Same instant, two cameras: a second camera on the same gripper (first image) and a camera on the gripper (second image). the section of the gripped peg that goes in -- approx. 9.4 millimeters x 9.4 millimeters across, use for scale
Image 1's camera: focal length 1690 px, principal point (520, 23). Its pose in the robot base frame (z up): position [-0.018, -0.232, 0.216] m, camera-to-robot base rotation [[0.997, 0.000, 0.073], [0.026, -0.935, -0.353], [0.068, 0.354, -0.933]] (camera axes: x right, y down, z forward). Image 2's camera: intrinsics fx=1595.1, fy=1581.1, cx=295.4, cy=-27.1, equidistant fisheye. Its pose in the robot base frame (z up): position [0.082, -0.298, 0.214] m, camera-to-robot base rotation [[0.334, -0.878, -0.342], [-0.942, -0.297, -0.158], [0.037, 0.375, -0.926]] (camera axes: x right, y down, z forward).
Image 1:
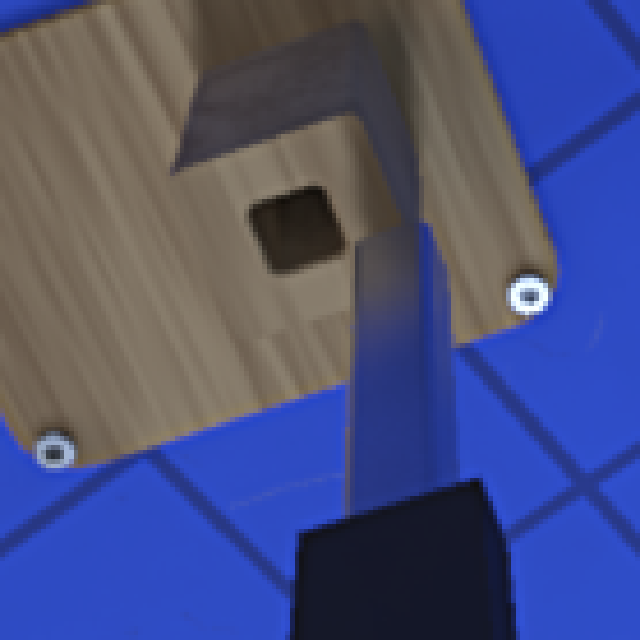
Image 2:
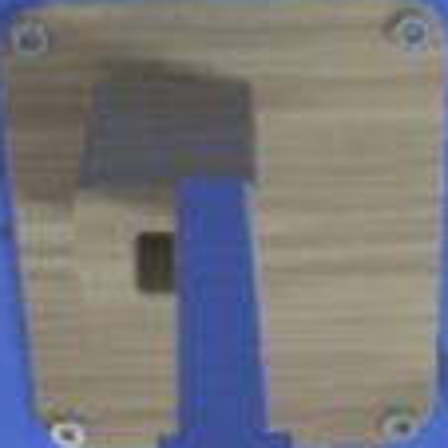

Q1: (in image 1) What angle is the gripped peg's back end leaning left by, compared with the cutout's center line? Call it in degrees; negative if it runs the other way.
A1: -0.1
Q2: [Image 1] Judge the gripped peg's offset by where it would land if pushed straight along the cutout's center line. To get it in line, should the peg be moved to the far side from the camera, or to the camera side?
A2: To the camera side, 1.3 mm.
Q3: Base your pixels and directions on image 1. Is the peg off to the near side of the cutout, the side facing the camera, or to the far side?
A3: far
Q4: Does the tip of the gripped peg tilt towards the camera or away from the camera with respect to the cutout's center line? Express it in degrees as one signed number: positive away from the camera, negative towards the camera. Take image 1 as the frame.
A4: -1.8
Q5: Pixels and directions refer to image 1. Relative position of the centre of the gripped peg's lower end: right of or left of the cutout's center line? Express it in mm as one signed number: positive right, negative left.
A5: 12.6
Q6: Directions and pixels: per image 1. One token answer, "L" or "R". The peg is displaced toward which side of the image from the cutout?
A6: R
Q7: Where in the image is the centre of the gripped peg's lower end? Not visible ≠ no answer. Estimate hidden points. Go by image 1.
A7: (402, 259)
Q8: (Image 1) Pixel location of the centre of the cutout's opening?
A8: (297, 230)
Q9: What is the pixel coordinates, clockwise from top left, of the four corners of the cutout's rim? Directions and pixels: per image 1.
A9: (243, 208), (321, 182), (350, 251), (274, 277)
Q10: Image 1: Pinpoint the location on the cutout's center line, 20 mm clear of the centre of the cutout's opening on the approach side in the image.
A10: (287, 316)
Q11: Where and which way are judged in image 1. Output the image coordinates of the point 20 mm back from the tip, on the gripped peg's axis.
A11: (402, 355)
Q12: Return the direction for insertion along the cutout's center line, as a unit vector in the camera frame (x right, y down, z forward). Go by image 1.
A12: [-0.07, -0.35, 0.93]
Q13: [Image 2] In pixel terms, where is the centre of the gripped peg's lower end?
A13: (212, 207)
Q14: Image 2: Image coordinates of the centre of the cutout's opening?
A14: (169, 264)
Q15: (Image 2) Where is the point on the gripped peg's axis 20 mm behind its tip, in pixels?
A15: (216, 294)
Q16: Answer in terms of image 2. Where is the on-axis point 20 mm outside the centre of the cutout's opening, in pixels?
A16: (164, 350)
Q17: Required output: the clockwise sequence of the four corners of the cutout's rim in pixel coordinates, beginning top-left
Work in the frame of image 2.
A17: (130, 233), (205, 232), (207, 294), (134, 295)
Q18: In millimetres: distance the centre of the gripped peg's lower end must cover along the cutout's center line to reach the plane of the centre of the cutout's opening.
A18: 3.8 mm
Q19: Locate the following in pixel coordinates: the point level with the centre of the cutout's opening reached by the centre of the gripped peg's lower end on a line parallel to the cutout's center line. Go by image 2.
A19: (213, 192)
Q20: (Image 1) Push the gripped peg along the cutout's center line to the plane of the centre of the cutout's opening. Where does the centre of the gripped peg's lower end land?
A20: (402, 244)
